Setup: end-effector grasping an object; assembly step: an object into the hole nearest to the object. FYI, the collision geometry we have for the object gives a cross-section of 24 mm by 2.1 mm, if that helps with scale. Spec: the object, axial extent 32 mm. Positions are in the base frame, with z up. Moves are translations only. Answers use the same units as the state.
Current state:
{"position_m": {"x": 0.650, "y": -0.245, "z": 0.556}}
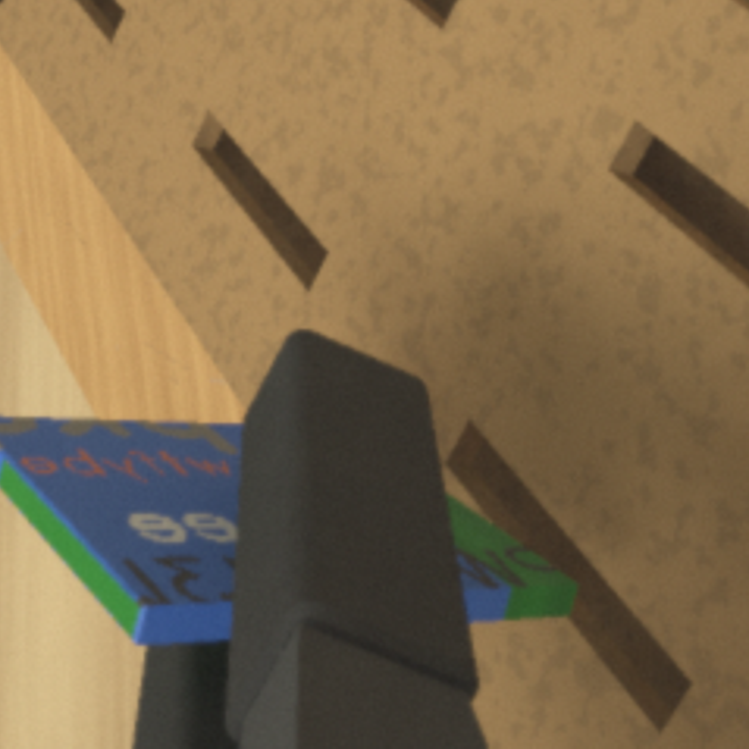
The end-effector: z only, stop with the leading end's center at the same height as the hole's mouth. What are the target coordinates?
{"x": 0.650, "y": -0.245, "z": 0.547}
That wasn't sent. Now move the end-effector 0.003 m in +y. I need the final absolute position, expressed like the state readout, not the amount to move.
{"x": 0.650, "y": -0.242, "z": 0.556}
